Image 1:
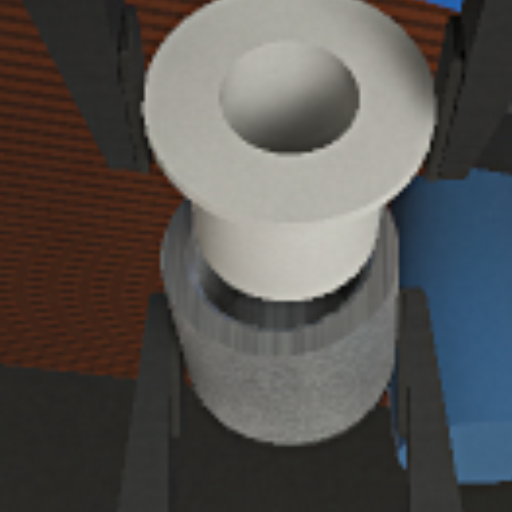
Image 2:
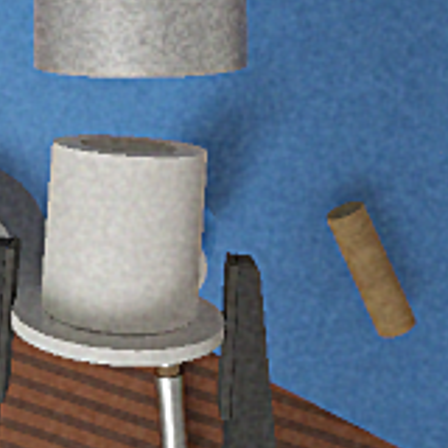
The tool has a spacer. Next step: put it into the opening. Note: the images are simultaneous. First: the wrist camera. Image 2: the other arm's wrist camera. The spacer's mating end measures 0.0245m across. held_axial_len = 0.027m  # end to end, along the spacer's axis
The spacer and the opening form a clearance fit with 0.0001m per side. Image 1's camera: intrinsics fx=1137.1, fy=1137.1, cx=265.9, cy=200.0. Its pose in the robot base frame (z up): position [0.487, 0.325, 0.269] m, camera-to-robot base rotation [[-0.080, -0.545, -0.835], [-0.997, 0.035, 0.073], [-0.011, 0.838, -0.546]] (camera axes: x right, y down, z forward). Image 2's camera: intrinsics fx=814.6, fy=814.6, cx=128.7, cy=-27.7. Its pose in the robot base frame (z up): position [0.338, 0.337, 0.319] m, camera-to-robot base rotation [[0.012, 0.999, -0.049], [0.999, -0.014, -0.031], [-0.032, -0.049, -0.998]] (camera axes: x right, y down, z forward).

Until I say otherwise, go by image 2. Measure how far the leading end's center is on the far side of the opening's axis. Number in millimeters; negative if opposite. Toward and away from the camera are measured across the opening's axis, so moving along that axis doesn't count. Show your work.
Image 2: leading end at (129, 145), opening at (140, 64)
Image 1: leading end at (286, 218), opening at (279, 249)
Let g be the gap along the axis, d the offset away from image 2's camera, and s the offset to the right in image 2
s ≈ -1.8 mm
In image 2 it looks 12.8 mm out along the axis: 0.99 g - 0.11 d = 12.8
In image 1 it looks 4.1 mm out along the axis: 0.55 g + 0.83 d + 0.11 s = 4.1
Solving: g = 12.6 mm, d = -3.2 mm
Final answer: -3.2
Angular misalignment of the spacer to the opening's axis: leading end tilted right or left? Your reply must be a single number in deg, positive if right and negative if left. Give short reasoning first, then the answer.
Leading end at (129, 145)
20 mm back along its center line: (121, 274)
If it were straight, that would be at (130, 271)
The difference has a component of 9.6 px left
At about 6.34 px/mm, that's 9.6 / 6.34 = 1.5 mm
Its back end leans asin(1.5 / 20) = 4° that way, so its leading end points right
Final answer: 4
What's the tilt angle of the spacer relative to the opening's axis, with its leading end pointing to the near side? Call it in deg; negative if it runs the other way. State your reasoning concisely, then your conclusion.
Leading end at (129, 145)
20 mm back along its center line: (121, 274)
If it were straight, that would be at (130, 271)
The difference has a component of 3.8 px to the near side
At about 2.33 px/mm, that's 3.8 / 2.33 = 1.6 mm
Its back end leans asin(1.6 / 20) = 5° that way, so its leading end points to the far side
Final answer: -5
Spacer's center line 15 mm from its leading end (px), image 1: (287, 156)
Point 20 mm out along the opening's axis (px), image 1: (269, 165)
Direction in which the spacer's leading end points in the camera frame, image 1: [0.00, 0.52, 0.86]
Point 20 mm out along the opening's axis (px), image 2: (141, 186)
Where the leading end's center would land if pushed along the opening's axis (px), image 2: (129, 66)
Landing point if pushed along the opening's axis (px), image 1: (291, 268)
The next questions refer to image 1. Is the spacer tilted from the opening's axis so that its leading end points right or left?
Left
